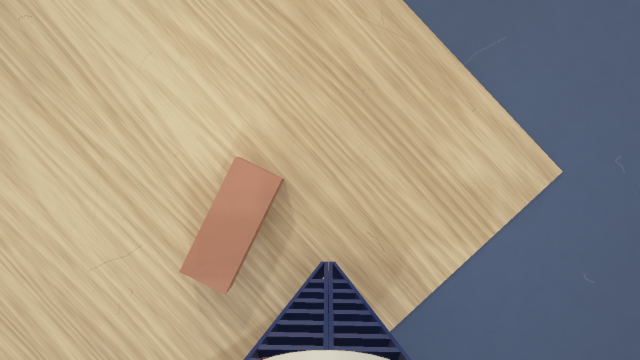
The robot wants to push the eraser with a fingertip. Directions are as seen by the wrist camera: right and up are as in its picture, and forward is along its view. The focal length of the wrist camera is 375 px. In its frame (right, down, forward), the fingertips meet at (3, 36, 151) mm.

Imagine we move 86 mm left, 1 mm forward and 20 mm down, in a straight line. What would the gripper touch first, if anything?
The eraser

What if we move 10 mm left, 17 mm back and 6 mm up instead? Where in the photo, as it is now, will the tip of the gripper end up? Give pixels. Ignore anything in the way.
(301, 263)
